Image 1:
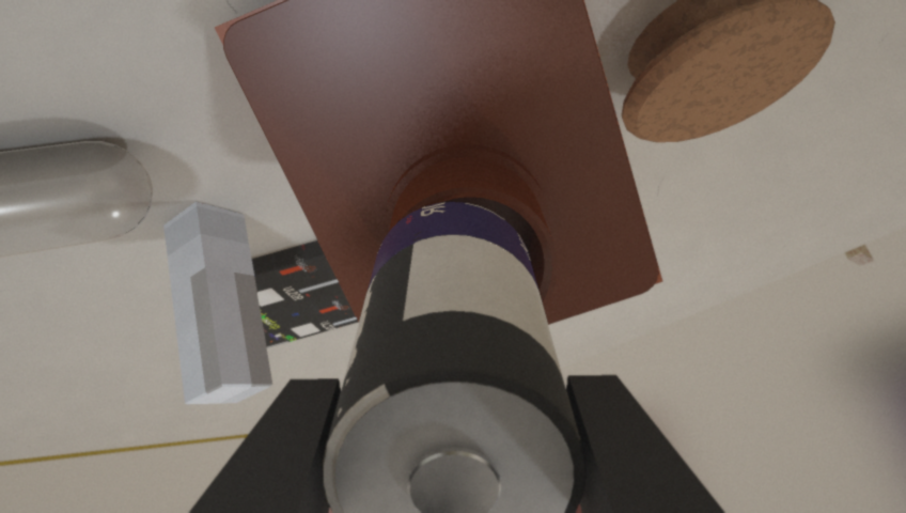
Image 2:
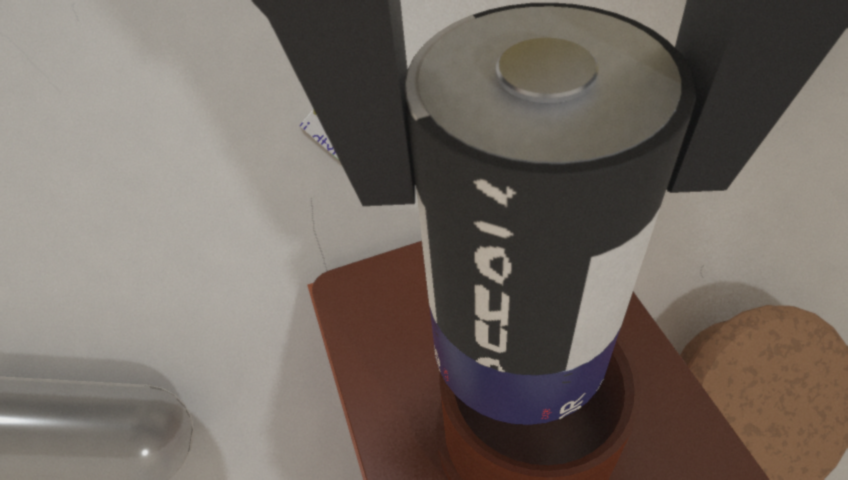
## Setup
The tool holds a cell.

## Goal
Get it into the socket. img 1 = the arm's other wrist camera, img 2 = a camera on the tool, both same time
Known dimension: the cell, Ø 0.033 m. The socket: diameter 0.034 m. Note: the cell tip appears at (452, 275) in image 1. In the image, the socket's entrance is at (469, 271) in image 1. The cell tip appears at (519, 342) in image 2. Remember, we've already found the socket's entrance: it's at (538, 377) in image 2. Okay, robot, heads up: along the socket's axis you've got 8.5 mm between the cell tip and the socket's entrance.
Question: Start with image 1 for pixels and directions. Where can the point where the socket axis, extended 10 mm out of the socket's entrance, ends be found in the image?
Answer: (470, 291)
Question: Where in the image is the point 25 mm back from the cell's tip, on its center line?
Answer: (453, 336)
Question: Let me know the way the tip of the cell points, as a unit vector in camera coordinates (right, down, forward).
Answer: [0.00, -0.39, 0.92]
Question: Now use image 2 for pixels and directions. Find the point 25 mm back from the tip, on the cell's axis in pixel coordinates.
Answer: (527, 263)
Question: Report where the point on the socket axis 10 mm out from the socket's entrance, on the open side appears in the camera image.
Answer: (541, 352)
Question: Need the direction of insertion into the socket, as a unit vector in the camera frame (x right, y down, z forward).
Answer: [0.07, 0.64, 0.77]
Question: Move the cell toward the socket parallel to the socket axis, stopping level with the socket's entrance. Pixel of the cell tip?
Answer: (517, 364)
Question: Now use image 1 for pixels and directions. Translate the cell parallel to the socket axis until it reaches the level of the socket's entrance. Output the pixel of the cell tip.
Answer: (452, 259)
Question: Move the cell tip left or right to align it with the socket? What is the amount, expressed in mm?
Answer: 3.7 mm right
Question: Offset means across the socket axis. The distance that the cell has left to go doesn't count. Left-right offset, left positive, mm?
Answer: 3.7 mm
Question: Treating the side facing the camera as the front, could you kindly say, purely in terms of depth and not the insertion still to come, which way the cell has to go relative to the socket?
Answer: Toward the back
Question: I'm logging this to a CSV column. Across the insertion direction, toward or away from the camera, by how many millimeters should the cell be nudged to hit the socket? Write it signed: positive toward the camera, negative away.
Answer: -3.0
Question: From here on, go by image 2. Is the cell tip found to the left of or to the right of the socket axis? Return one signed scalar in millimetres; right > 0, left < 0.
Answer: -4.3
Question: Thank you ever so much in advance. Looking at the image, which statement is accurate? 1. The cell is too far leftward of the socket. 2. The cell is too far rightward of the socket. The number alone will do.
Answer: 1
